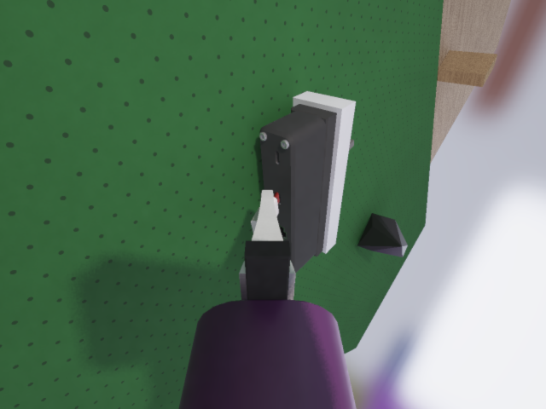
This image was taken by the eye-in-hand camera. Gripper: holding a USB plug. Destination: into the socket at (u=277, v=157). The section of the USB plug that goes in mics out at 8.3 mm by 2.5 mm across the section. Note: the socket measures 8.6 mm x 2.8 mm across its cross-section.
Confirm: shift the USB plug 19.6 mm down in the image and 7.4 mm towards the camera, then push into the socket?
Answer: Not yet. That move goes the wrong way. Swing the USB plug's tail end 17° up in the image and 9° away from the camera, pivoting on its tip. Move the USB plug 19.6 mm up in the image and 7.4 mm towards the camera. Then guide it straight in.
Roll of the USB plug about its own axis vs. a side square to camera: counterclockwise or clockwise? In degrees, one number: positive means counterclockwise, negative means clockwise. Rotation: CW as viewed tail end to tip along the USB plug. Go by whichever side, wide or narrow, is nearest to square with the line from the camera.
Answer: 27
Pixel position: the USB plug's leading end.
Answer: (277, 196)
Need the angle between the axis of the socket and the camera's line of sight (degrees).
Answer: 51
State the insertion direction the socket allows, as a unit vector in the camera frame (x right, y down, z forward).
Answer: [0.69, -0.48, 0.54]
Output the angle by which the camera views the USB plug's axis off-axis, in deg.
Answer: 49
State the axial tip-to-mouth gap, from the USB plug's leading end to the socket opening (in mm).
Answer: 10.3
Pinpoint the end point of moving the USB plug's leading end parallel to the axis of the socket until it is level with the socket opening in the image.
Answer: (288, 188)
